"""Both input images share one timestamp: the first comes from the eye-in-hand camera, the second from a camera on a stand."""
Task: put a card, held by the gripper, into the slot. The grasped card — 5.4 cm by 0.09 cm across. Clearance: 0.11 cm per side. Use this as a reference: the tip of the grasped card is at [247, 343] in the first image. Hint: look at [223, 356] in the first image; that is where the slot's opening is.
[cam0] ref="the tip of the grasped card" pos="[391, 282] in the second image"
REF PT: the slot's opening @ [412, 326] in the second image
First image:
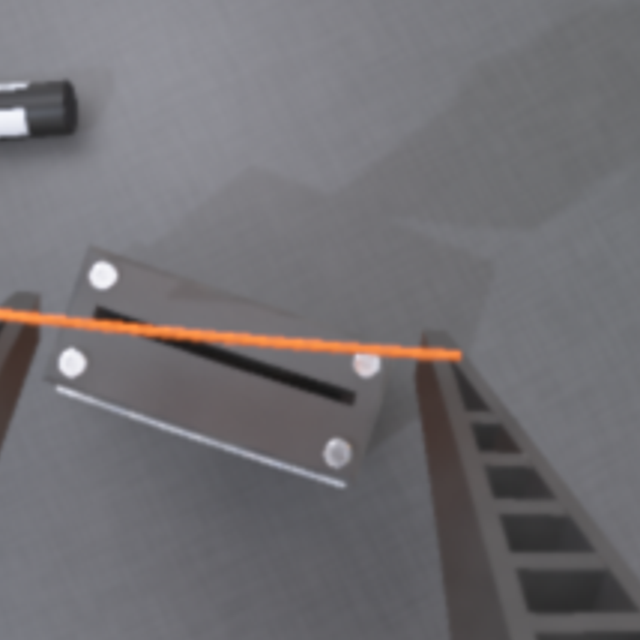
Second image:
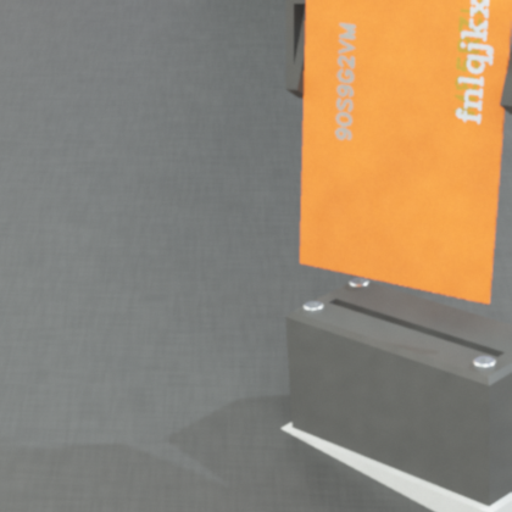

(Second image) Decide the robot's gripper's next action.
Tilt the card's back end 4° left, pivoting on its leading end. Twist it 13° clockwise, as seen from its back end. Move the card 5.2 mm right. Then push it straight in.

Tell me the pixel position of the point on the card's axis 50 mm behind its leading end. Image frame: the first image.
[230, 340]

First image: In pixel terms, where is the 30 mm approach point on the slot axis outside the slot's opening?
[220, 348]

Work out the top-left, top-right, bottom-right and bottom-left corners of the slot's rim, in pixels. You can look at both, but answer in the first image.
[96, 305], [357, 392], [353, 407], [91, 319]

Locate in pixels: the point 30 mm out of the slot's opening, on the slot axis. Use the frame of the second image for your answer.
[410, 221]

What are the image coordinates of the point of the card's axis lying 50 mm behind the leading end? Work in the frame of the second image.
[400, 98]

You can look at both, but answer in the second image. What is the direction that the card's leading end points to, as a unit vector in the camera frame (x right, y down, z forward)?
[0.05, 0.90, 0.42]

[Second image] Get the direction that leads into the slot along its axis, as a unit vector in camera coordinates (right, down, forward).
[0.12, 0.89, 0.44]

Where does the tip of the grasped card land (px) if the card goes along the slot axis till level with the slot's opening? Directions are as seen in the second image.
[392, 327]

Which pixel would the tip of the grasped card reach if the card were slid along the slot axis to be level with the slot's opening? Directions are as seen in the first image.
[247, 347]

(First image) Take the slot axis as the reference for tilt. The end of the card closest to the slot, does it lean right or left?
It leans right.
